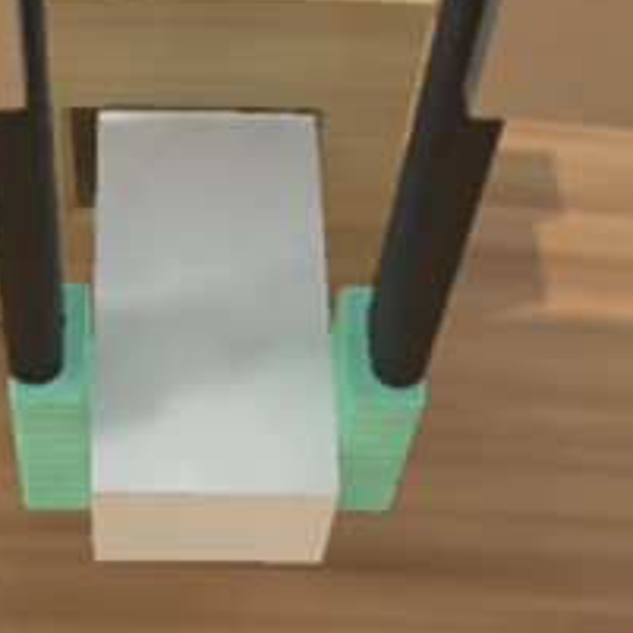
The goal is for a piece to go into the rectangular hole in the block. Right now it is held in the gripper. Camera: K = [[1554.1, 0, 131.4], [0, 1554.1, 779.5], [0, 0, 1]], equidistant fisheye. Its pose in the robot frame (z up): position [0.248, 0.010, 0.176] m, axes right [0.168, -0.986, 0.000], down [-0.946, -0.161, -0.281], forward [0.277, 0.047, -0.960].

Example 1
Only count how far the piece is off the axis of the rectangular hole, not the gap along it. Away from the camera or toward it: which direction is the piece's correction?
Away from the camera.
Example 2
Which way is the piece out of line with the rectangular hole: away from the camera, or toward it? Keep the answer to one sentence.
It is out of line toward the camera.
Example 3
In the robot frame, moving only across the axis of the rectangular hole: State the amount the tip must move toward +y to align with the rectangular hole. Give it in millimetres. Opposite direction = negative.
1
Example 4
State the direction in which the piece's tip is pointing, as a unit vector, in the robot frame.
[0.99, 0.16, 0.00]
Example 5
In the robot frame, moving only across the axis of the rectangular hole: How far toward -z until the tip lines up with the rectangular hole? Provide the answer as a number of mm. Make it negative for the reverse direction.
2
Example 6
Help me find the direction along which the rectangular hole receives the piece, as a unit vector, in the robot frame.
[0.99, 0.17, 0.00]
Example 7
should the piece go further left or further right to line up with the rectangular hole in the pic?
further left
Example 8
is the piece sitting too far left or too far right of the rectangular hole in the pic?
too far right
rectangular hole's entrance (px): (190,165)
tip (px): (204,156)
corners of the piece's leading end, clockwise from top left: (98,111), (314,114), (301,200), (101,197)
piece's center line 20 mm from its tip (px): (207,305)
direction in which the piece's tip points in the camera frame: [0.01, -0.96, 0.28]
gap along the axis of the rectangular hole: 0 mm
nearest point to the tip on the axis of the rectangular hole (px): (190,167)
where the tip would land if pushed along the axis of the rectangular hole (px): (204,154)
